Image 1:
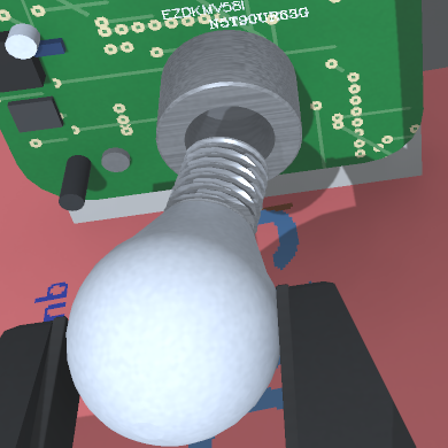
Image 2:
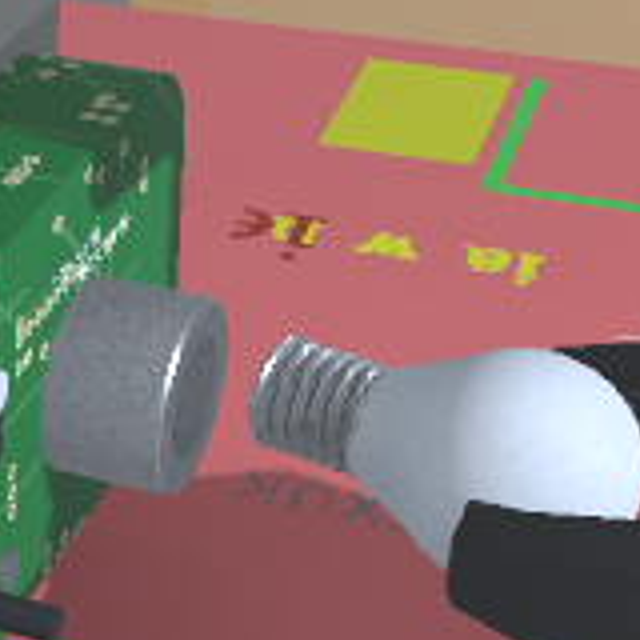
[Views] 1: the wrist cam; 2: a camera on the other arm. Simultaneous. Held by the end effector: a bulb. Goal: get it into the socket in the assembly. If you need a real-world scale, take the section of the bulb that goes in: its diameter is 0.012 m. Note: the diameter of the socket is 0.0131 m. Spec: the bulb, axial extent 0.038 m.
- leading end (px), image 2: [276, 389]
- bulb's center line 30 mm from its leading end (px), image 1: [168, 362]
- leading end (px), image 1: [227, 166]
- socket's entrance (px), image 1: [230, 140]
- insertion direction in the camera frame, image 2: [-0.87, -0.23, 0.43]
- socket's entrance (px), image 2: [194, 398]
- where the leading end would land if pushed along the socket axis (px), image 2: [196, 373]
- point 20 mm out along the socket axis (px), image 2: [384, 438]
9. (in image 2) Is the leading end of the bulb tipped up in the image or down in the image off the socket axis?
up
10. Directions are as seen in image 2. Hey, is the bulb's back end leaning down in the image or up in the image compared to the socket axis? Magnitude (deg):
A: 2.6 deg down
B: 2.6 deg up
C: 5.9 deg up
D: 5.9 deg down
D
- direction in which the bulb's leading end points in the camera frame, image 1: [0.09, -0.64, 0.77]
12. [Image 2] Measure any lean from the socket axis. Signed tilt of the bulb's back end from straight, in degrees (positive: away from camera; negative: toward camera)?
-10.8°
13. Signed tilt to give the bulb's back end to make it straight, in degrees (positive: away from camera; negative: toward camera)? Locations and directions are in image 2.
+10.8°
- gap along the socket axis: 8.5 mm
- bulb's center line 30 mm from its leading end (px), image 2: [554, 481]
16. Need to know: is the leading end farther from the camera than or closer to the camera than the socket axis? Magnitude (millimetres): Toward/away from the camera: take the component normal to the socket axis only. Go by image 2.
closer, 1.6 mm
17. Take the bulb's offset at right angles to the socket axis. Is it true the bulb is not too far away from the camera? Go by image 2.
Yes
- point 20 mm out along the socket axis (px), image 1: [231, 246]
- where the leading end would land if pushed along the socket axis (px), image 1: [227, 125]
